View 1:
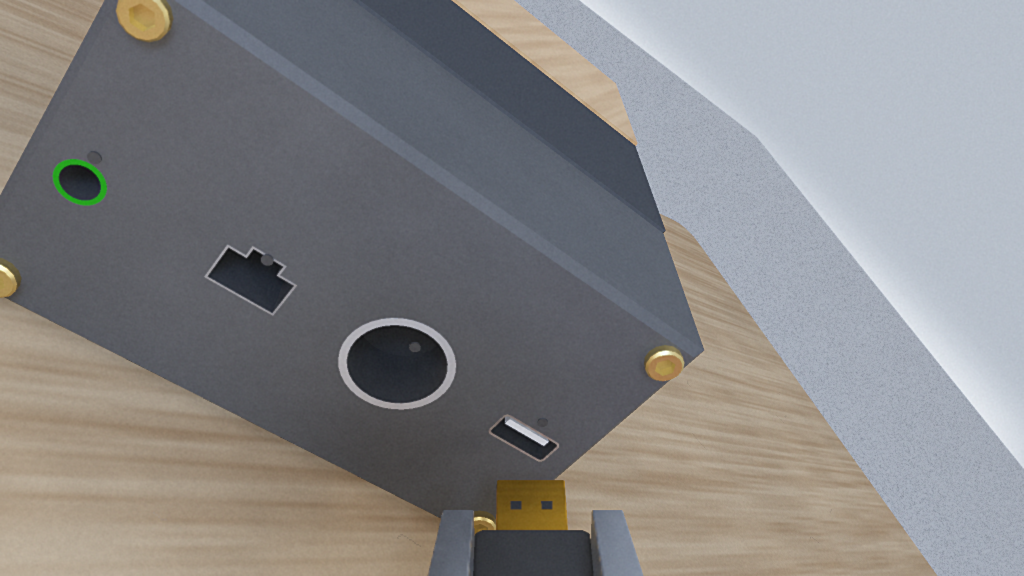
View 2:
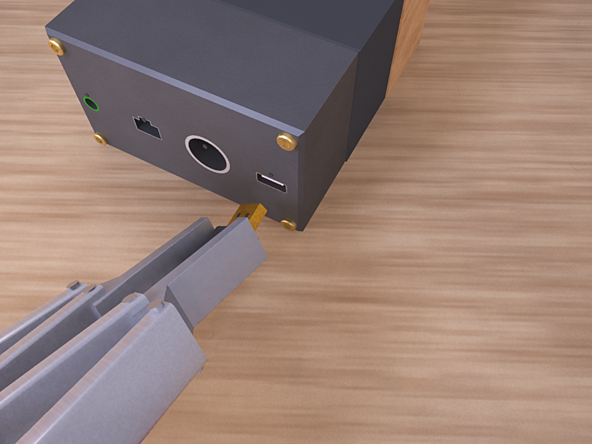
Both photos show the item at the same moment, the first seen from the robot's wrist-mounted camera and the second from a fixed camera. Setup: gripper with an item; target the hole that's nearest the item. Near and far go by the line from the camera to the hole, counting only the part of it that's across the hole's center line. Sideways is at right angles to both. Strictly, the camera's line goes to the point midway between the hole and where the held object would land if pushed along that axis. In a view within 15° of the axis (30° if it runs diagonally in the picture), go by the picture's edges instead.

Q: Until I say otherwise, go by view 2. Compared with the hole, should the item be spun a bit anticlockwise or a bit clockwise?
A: clockwise
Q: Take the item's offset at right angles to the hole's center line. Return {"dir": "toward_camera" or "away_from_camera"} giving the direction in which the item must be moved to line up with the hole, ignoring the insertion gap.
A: {"dir": "away_from_camera"}
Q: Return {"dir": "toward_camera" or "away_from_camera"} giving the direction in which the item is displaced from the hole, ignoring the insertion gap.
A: {"dir": "toward_camera"}
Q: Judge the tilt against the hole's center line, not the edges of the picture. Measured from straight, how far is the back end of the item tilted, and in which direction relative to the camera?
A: 3°, away from the camera
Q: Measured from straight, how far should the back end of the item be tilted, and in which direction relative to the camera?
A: 3°, toward the camera
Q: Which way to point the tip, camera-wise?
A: Away from the camera.
